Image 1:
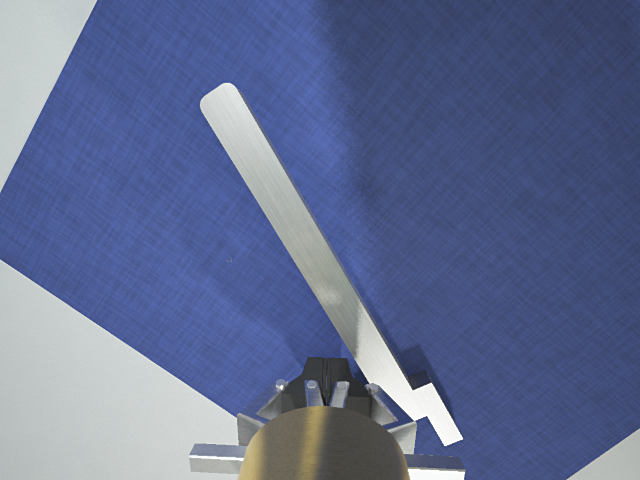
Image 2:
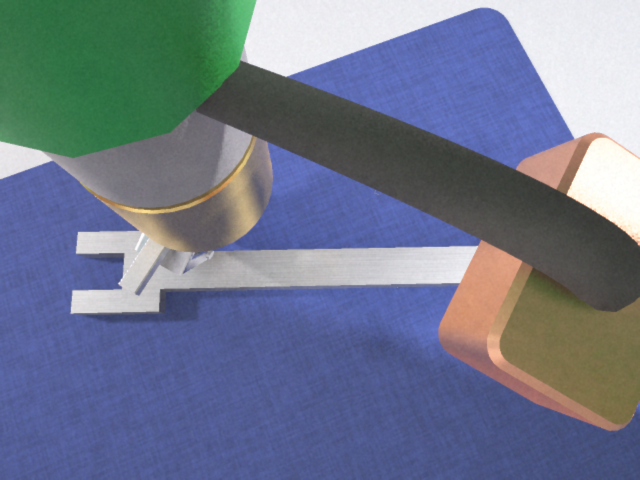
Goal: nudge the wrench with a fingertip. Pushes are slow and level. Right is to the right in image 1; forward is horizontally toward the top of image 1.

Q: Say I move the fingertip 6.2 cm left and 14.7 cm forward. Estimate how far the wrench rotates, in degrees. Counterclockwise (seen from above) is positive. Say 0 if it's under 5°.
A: 0
